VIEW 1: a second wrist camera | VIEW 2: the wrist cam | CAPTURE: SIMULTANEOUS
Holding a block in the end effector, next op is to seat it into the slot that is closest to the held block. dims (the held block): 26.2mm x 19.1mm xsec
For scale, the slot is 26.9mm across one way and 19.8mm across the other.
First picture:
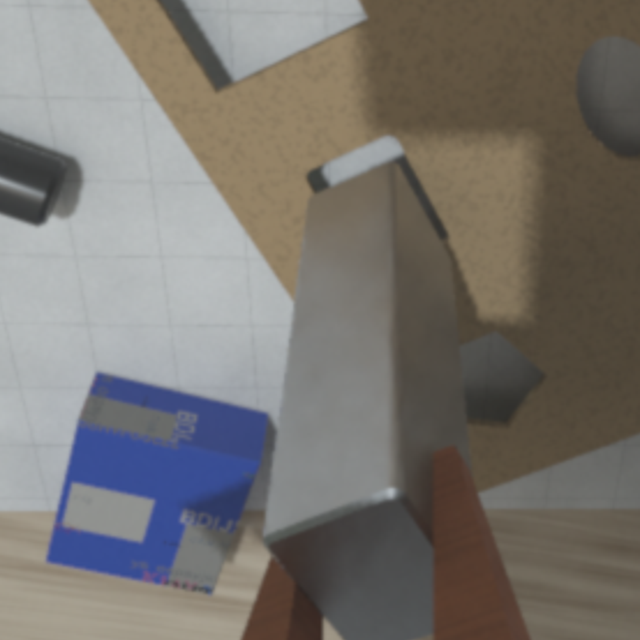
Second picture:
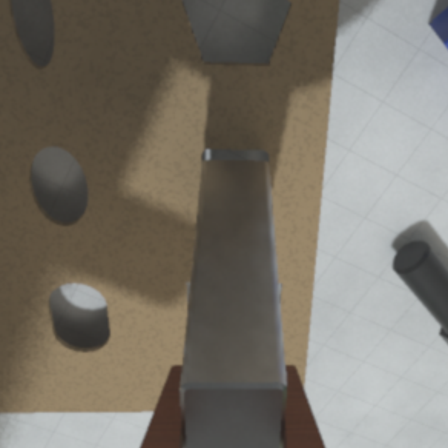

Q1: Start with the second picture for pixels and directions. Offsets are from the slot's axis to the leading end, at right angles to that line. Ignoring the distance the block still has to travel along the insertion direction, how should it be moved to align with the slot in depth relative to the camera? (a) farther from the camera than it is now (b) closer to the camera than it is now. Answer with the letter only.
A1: a
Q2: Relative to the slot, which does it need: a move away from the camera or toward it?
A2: away
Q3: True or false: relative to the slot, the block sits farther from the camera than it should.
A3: False
